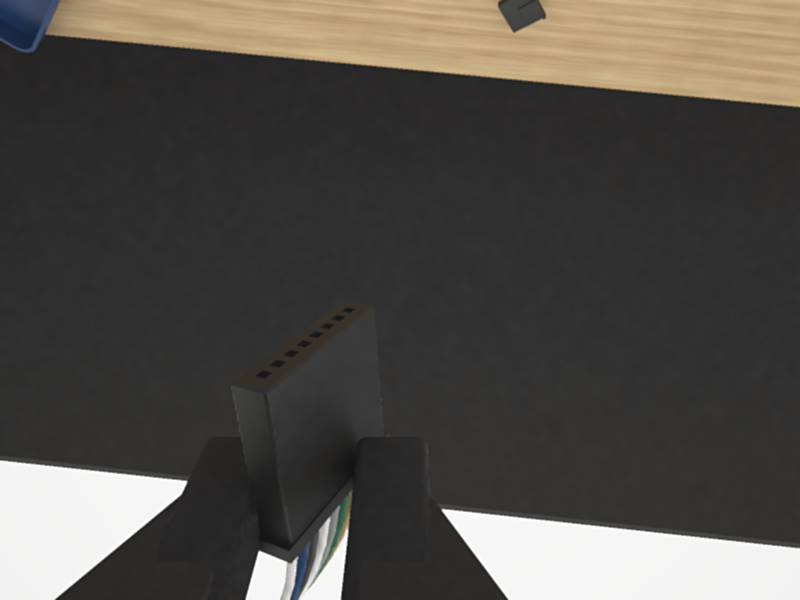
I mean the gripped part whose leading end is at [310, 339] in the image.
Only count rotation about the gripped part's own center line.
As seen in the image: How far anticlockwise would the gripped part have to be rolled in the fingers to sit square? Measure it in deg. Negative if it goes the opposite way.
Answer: 27

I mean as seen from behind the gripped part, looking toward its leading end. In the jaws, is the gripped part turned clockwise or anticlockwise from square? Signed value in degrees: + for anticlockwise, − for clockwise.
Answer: 27

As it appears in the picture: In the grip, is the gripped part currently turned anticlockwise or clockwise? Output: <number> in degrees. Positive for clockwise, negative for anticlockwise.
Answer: 27
